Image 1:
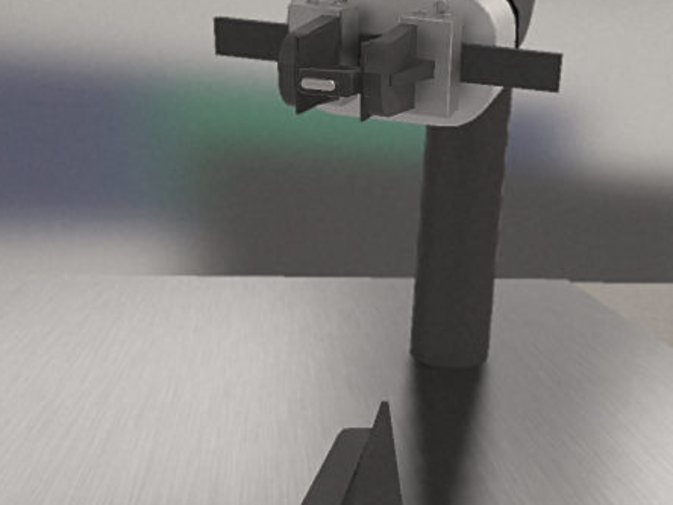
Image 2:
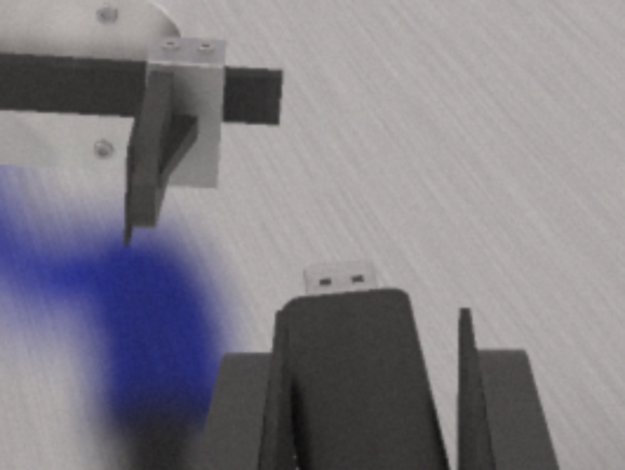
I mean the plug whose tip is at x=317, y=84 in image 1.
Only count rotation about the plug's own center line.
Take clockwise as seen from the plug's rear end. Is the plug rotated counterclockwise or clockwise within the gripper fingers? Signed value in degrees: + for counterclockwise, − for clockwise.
0
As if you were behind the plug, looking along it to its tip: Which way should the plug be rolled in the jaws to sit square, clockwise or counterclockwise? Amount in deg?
0 deg
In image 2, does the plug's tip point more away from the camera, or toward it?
away
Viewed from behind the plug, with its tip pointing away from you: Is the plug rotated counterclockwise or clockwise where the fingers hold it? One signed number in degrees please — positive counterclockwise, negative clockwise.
0
